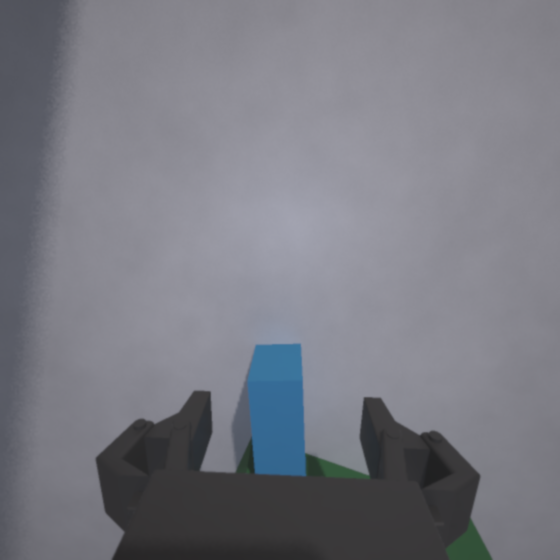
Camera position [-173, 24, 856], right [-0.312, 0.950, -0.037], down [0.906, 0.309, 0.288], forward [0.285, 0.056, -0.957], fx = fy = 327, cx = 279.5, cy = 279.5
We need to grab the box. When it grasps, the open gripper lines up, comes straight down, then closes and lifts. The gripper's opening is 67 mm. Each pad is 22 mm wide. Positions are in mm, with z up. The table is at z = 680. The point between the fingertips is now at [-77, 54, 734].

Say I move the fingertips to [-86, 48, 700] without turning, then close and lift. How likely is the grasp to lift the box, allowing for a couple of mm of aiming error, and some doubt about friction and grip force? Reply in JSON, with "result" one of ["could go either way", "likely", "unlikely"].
{"result": "likely"}

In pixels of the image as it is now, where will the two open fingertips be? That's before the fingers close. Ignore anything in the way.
[219, 353] and [344, 358]

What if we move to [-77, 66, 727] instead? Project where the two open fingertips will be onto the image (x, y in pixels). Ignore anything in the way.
[239, 409] and [382, 415]

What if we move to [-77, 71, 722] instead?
[250, 406] and [389, 412]

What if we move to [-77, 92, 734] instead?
[291, 435] and [439, 442]
